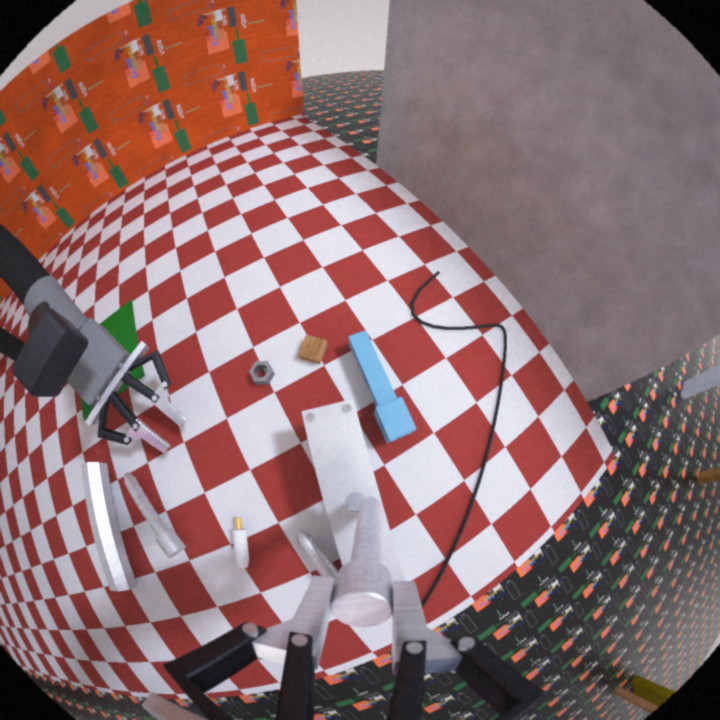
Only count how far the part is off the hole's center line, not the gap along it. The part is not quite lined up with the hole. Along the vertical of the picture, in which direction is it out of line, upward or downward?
Upward

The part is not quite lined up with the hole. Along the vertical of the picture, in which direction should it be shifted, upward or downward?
Downward

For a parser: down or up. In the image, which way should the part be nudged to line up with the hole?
down

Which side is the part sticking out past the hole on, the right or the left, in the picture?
right

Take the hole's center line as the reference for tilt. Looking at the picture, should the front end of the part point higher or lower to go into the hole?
lower

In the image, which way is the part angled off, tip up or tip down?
Tip up

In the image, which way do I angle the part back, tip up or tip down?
Tip down

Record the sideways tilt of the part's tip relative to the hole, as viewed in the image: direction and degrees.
Right, 6°
